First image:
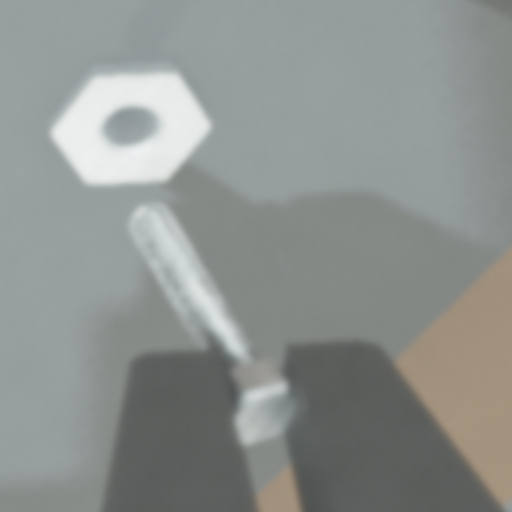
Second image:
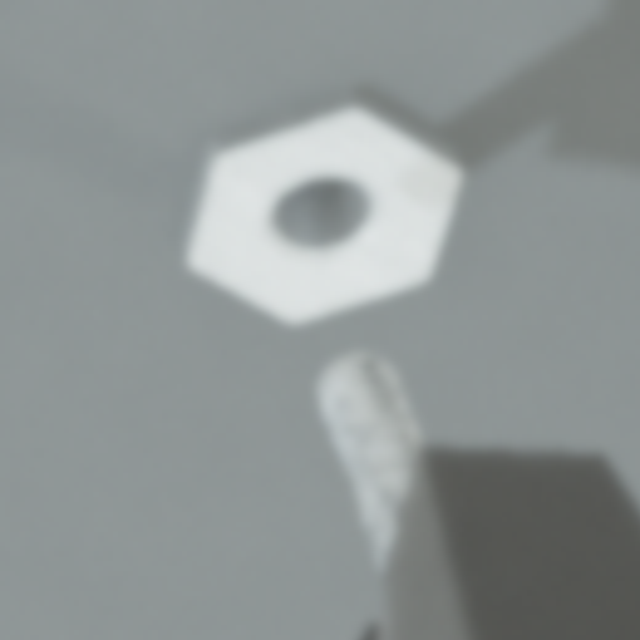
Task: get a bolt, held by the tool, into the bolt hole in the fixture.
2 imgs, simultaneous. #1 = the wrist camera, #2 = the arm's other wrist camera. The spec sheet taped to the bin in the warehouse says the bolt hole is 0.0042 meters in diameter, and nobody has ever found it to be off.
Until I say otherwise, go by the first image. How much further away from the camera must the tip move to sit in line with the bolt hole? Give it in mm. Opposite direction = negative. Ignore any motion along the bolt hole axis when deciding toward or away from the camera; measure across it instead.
0.1
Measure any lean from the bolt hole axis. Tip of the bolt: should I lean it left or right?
Right.
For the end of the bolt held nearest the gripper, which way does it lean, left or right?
right
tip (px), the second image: (356, 385)
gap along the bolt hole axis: 9.6 mm
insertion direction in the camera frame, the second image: [-0.04, -0.71, 0.70]
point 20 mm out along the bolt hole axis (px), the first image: (170, 329)
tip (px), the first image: (148, 219)
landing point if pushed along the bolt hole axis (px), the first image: (130, 128)
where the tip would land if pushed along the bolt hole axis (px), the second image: (321, 219)
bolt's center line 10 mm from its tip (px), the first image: (206, 317)
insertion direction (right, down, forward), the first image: [-0.04, -0.71, 0.70]
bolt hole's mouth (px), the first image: (131, 129)
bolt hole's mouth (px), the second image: (323, 218)
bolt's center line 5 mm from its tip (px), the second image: (381, 452)
